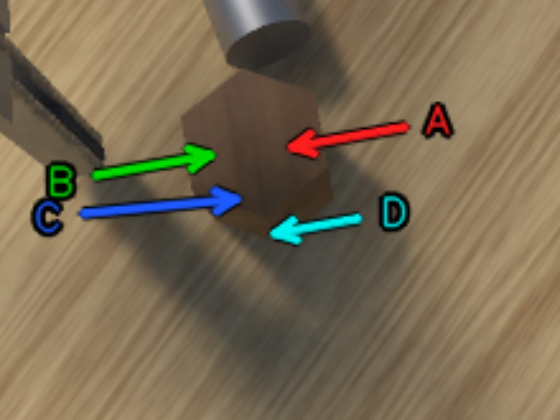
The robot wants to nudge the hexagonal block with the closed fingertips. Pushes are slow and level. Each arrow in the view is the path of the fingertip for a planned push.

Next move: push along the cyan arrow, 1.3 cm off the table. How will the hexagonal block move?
It slides, and turns clockwise by about 20° (seen from above).

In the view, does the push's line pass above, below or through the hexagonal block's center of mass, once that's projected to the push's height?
Below it

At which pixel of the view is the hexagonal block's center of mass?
(262, 160)

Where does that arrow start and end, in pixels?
From (357, 218) to (275, 233)
